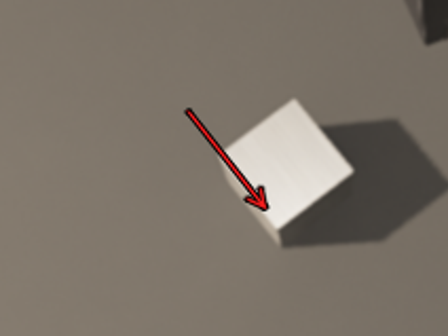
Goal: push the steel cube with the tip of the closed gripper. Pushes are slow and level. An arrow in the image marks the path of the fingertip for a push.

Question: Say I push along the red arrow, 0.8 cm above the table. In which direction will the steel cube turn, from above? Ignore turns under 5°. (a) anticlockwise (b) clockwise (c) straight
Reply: a

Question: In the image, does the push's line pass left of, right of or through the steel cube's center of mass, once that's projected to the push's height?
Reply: Left of it

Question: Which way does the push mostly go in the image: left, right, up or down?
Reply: down
